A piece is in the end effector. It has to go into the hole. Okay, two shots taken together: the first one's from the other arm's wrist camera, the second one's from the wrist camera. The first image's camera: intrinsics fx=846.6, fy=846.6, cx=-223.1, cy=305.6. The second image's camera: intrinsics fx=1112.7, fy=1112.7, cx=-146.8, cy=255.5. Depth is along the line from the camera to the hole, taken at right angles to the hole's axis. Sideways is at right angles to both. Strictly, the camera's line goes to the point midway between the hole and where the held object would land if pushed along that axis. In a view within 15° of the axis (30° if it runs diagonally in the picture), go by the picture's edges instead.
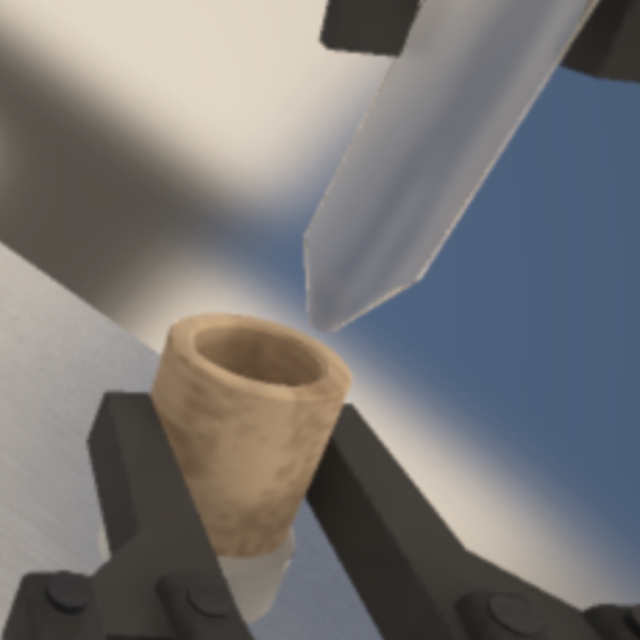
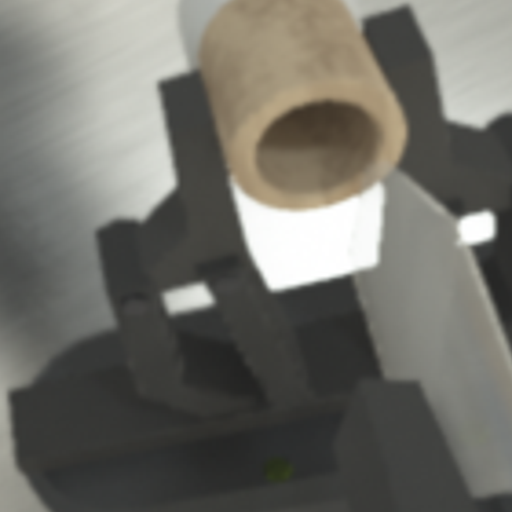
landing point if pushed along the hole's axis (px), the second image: (367, 144)
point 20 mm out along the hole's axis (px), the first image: (306, 212)
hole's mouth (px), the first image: (257, 351)
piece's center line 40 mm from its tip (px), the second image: (477, 457)

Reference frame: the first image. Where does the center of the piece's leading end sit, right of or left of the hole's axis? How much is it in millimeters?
right, 5.9 mm
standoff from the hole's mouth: 5.3 mm
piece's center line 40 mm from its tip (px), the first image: (492, 24)
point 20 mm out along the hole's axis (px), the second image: (355, 251)
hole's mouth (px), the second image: (316, 151)
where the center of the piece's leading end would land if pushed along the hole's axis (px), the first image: (309, 358)
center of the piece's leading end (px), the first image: (322, 324)
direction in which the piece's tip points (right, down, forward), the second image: [0.00, -0.82, 0.57]
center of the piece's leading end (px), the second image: (378, 169)

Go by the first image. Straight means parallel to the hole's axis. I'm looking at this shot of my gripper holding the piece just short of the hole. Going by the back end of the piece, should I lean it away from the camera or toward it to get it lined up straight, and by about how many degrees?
Away from the camera, 12.0°

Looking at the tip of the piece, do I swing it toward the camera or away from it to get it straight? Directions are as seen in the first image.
Toward
